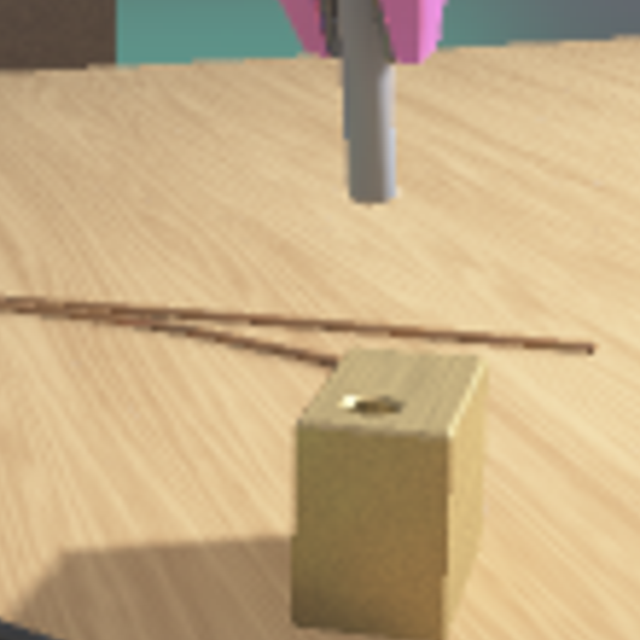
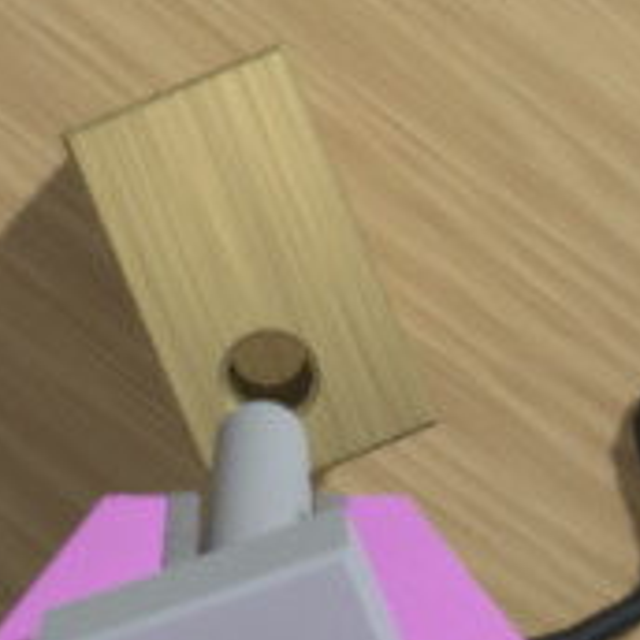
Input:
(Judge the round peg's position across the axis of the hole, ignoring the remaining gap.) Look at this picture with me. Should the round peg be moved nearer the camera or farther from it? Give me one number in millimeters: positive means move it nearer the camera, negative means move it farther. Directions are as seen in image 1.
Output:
+1 mm
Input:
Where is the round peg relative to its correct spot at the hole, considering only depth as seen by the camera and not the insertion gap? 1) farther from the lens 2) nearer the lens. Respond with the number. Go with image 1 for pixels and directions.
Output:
1
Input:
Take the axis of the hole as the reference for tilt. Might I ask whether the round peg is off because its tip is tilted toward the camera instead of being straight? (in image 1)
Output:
No
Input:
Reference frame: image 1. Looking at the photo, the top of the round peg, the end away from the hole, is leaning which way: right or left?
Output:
left
